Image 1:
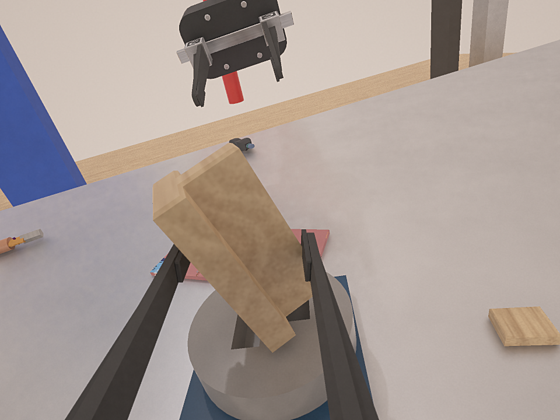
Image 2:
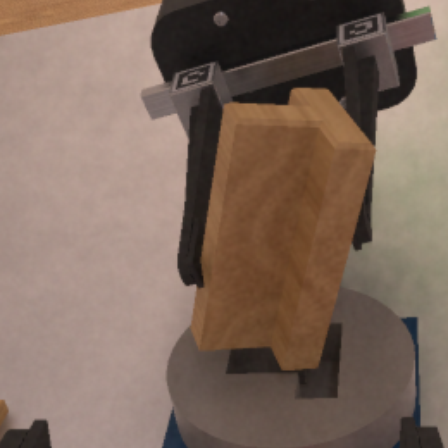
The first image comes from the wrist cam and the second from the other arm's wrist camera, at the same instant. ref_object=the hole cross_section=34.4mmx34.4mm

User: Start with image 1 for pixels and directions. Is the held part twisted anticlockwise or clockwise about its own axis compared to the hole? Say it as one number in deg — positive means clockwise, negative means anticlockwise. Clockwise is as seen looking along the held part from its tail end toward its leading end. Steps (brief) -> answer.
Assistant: Across its leading end, its midline runs from (263, 324) to (320, 282)
Matched to the hole, that would run from (261, 314) to (324, 292)
So it's rolled about 24° anticlockwise
Answer: -24
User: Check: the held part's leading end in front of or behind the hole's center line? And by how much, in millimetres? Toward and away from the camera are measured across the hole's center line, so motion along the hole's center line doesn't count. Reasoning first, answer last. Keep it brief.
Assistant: Image 1: leading end at (292, 303), hole at (272, 313)
Image 2: leading end at (247, 339), hole at (283, 359)
Let g be the gap along the axis, d the offset away from image 1's camera, and s the offset to the right in image 1
s ≈ 9.7 mm
In image 1 it looks 1.3 mm out along the axis: 0.71 g + 0.71 d - 0.03 s = 1.3
In image 2 it looks 7.7 mm out along the axis: 0.76 g - 0.65 d - 0.03 s = 7.7
Solving: g = 6.7 mm, d = -4.5 mm
Answer: In front, 4.5 mm
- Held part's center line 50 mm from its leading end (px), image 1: (230, 221)
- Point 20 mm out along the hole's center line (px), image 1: (262, 280)
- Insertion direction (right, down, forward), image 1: [0.20, 0.86, 0.48]
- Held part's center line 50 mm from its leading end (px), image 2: (277, 194)
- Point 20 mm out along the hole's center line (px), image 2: (276, 308)
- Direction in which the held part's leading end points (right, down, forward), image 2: [-0.20, 0.76, 0.61]
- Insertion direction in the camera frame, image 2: [0.08, 0.75, 0.66]
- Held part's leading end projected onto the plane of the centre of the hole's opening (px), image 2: (250, 356)
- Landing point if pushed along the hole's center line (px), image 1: (295, 314)
